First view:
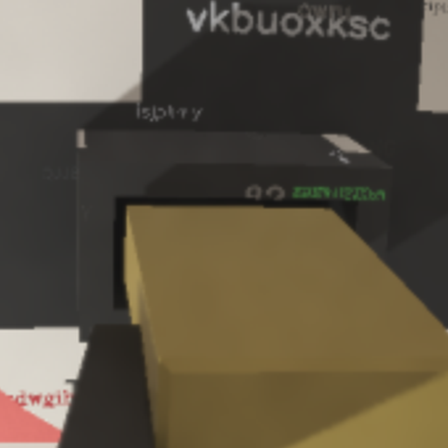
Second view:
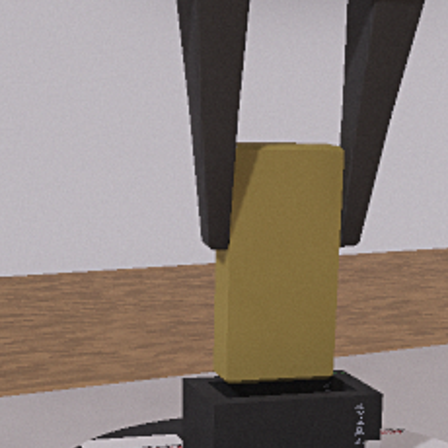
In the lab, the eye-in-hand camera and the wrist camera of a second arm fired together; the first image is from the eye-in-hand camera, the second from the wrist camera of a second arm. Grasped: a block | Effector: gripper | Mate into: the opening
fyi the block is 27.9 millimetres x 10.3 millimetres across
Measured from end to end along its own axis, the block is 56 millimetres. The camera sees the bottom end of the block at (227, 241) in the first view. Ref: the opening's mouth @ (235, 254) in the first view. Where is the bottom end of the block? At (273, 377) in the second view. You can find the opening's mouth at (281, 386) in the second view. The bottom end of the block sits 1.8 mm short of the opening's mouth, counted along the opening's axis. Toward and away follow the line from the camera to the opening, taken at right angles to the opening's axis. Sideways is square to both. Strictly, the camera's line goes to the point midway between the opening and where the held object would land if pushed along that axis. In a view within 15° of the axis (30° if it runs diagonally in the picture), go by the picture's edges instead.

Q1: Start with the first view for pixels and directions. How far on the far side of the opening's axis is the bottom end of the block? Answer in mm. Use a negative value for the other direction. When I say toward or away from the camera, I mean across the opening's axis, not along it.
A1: -3

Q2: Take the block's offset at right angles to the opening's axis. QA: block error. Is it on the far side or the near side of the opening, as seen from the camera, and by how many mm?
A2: Near side, 3 mm

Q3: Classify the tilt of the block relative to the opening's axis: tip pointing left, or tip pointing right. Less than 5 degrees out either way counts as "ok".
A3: ok

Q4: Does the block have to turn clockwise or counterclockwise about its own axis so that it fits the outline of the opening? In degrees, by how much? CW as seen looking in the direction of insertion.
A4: 0 degrees

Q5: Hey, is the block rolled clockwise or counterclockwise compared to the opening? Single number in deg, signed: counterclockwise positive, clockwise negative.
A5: 0

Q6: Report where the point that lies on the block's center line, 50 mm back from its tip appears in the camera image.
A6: (303, 388)

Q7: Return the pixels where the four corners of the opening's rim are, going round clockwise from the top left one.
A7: (114, 196), (358, 200), (348, 311), (113, 309)

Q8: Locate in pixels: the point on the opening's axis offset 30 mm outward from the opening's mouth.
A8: (275, 329)

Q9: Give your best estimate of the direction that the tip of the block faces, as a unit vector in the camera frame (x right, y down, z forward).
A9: [-0.01, -0.40, 0.92]

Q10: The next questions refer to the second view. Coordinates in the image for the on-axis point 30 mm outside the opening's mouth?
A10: (286, 264)

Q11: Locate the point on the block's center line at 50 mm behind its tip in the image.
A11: (280, 170)

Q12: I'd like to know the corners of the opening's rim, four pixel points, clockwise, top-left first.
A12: (206, 381), (332, 374), (357, 390), (227, 398)

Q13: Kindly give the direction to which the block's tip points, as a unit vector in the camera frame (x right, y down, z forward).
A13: [-0.04, 0.94, 0.32]

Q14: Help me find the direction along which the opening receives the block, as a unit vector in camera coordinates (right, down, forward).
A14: [-0.04, 0.94, 0.32]

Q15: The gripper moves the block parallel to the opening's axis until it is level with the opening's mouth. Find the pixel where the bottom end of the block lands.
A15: (273, 384)

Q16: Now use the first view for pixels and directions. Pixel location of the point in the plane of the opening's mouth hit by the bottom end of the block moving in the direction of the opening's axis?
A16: (225, 238)
